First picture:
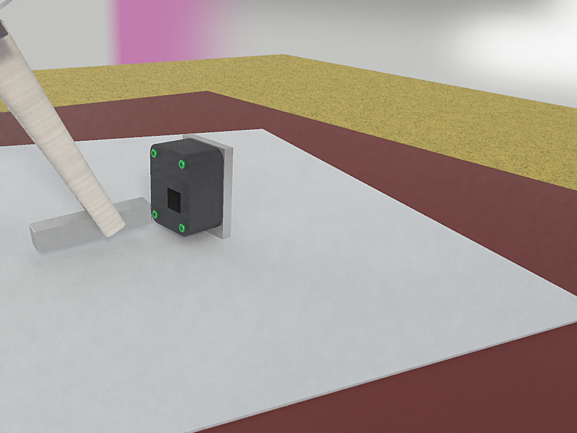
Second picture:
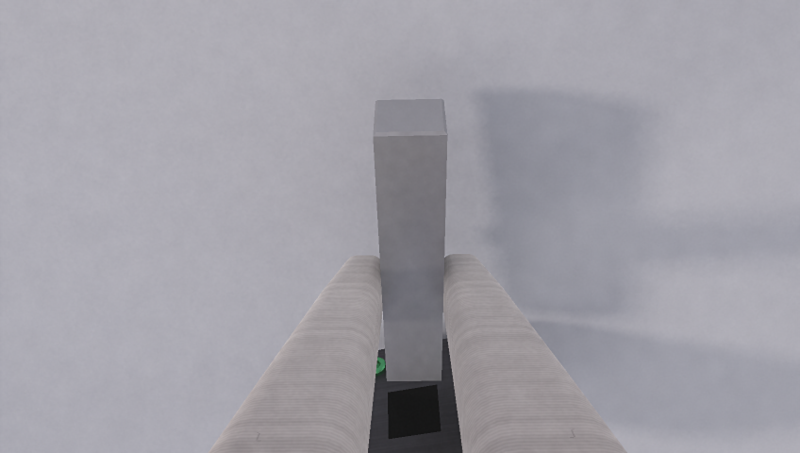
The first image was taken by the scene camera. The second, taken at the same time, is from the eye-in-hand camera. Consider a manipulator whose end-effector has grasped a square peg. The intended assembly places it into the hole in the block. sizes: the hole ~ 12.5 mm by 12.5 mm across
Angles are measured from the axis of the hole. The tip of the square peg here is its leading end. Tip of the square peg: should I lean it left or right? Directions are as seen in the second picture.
Right.

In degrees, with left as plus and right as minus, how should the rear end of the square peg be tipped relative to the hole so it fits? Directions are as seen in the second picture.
+13°

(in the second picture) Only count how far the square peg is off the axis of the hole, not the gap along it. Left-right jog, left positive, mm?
4.5 mm

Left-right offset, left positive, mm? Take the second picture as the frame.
-4.5 mm

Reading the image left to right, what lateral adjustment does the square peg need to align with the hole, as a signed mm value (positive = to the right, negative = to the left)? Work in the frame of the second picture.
-4.5 mm

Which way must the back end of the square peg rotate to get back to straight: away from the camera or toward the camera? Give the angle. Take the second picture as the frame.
Toward the camera, 2°

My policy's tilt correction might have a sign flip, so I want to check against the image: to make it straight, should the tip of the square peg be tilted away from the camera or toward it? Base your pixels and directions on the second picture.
The tip should be tilted away from the camera.

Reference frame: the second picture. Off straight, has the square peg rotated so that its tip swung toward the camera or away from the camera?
Toward the camera

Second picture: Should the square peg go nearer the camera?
Yes

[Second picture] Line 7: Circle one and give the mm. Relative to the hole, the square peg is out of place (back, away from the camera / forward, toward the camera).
Back, away from the camera, 2.1 mm

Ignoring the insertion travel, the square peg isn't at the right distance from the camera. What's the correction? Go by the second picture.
Bring it closer to the camera.
